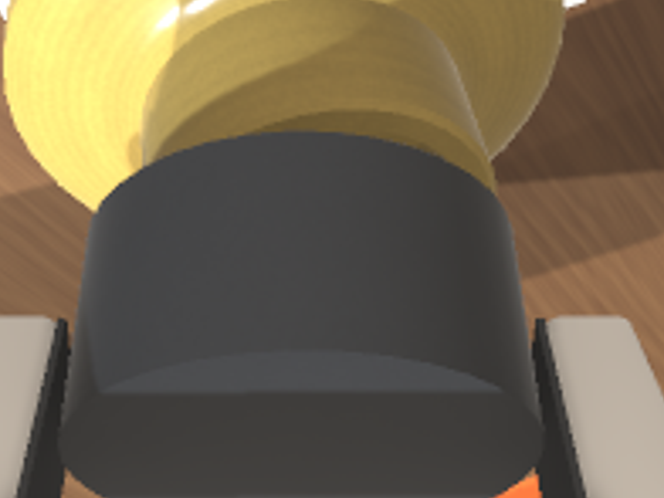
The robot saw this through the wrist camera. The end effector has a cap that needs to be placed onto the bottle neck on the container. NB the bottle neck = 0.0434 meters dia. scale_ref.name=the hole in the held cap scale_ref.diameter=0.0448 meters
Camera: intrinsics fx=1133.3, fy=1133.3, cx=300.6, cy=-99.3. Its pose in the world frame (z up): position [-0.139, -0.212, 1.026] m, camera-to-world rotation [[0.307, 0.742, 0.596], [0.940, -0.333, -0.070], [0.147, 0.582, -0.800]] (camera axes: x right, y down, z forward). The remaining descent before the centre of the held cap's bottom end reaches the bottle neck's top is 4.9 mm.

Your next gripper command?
Tilt the cap's rear end 9° right and 7° closer to the camera, pivoting on its leading end. Shift the cap 3.4 mm right and 3.8 mm farther from the camera. Then guide it straight on.
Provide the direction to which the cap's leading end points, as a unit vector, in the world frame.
[-0.09, 0.18, -0.98]
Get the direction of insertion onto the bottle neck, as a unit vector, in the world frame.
[0.00, 0.00, -1.00]
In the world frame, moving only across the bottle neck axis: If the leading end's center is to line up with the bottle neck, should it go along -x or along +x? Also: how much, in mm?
+x, 4.4 mm
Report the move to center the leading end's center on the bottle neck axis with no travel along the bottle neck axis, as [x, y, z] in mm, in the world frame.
[4.4, 2.6, 0.0]
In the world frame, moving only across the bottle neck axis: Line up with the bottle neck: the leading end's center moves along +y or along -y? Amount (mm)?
+y, 2.6 mm
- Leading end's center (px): (300, 250)
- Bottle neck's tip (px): (325, 230)
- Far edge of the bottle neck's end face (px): (342, 327)
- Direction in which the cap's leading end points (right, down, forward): [-0.01, -0.70, 0.72]
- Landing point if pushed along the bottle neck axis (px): (294, 216)
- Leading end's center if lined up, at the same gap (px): (332, 264)
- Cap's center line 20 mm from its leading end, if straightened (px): (328, 413)
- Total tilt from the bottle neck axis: 11°
